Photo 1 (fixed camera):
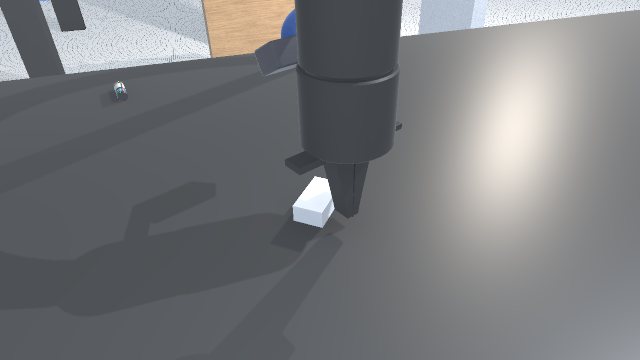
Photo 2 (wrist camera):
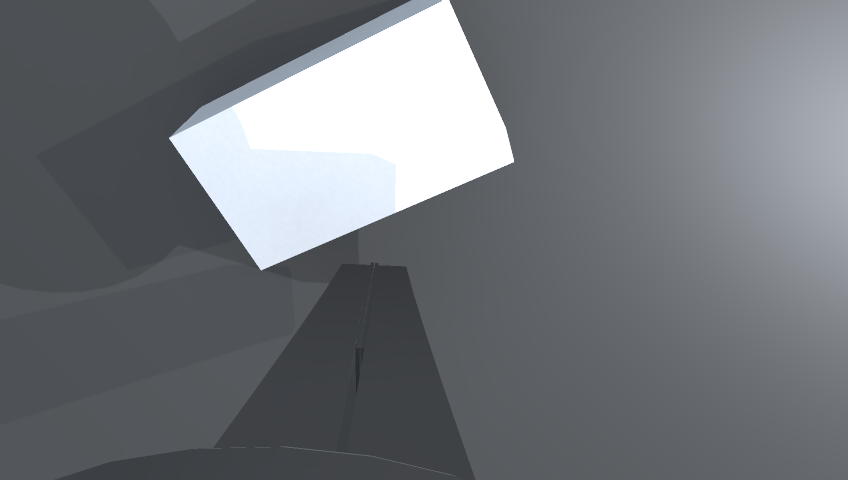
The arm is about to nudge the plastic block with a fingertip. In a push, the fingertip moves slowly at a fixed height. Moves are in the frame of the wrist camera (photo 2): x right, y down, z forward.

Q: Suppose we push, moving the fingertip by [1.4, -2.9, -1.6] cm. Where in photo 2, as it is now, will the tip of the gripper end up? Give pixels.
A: [447, 145]

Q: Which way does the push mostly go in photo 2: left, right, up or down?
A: up

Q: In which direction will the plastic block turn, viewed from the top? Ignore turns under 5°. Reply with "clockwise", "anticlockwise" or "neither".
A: anticlockwise

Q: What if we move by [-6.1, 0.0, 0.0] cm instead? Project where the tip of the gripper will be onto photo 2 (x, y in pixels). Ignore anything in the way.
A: [71, 300]
